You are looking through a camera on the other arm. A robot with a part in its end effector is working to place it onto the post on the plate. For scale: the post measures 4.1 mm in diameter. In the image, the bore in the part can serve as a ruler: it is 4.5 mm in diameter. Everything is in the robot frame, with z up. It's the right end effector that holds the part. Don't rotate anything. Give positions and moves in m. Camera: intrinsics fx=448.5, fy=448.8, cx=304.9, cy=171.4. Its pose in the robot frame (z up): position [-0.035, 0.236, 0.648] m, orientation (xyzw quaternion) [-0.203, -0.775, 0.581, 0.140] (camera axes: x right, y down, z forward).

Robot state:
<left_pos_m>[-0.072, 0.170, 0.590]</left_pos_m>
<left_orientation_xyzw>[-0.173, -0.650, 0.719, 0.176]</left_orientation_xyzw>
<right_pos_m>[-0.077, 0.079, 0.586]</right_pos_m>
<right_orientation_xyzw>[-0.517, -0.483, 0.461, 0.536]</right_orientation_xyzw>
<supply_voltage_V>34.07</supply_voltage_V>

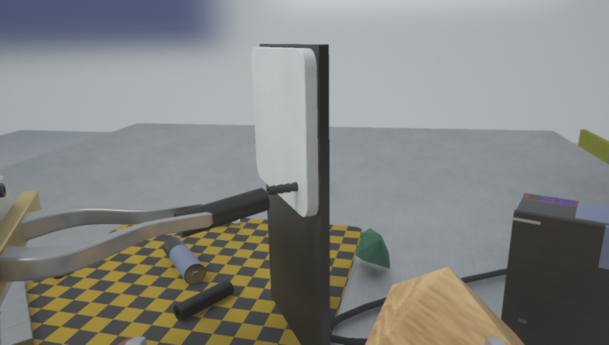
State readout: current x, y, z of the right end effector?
[-0.077, 0.079, 0.586]
